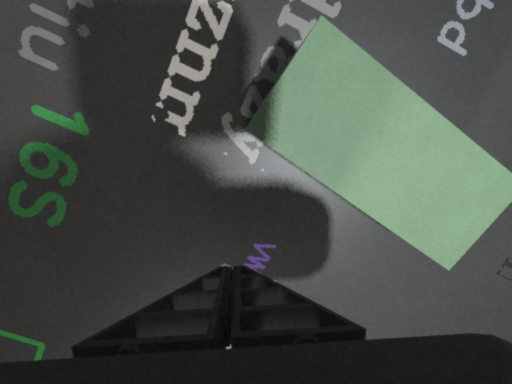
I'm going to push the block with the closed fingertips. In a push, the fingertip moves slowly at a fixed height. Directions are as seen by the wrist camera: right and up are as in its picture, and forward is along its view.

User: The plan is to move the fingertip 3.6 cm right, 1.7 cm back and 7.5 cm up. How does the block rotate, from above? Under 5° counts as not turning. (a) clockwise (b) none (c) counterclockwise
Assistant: a

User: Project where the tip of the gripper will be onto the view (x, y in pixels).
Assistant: (339, 66)

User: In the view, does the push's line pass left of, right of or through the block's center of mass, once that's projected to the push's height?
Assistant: Left of it
